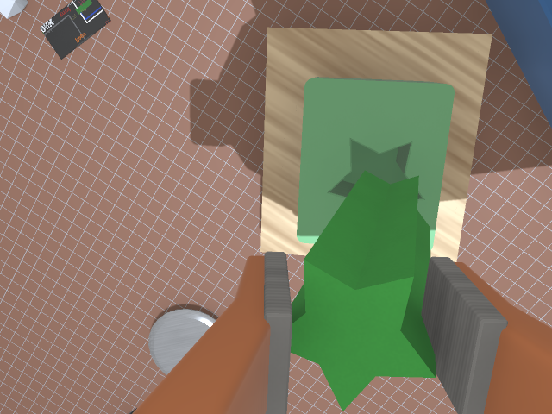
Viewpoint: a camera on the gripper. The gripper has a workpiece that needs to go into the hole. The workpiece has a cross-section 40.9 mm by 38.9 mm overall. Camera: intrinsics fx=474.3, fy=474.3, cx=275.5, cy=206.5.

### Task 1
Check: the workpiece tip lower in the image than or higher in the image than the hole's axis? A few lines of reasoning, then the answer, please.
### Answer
Leading end at (387, 207), hole at (377, 181)
Gap along the axis ≈ 29.1 mm
Pushed straight in, it lands at (382, 193)
Its miss has a component of 11.8 px down in the image
Scale that way ≈ 1.79 px/mm
Offset = 11.8 / 1.79 = 6.6 mm
=> Lower
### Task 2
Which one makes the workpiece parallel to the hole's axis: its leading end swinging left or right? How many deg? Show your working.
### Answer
Leading end at (387, 207)
50 mm back along its center line: (378, 239)
If it were straight, that would be at (400, 243)
The difference has a component of 21.8 px left
At about 2.64 px/mm, that's 21.8 / 2.64 = 8.3 mm
Its back end leans asin(8.3 / 50) = 10° that way, so its leading end points right
=> Left, 10 deg
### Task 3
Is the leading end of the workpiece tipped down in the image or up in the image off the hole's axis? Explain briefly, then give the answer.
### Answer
Leading end at (387, 207)
50 mm back along its center line: (378, 239)
If it were straight, that would be at (400, 243)
The difference has a component of 3.3 px up in the image
At about 2.44 px/mm, that's 3.3 / 2.44 = 1.4 mm
Its back end leans asin(1.4 / 50) = 2° that way, so its leading end points down in the image
=> Down
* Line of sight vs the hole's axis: 14 deg
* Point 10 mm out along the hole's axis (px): (378, 185)
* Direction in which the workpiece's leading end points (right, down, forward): [0.29, -0.24, 0.93]
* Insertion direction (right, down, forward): [0.13, -0.28, 0.95]
